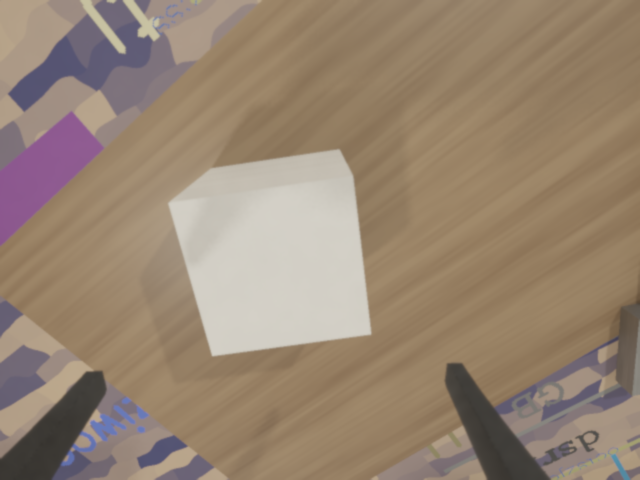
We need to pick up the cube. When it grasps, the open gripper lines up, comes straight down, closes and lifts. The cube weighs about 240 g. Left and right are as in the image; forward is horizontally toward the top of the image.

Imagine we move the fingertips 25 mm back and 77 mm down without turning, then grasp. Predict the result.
It slips out as the fingers close.

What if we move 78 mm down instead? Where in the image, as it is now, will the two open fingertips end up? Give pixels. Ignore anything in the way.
(186, 264) and (391, 260)

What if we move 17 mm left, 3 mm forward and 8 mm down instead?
(57, 353) and (381, 346)
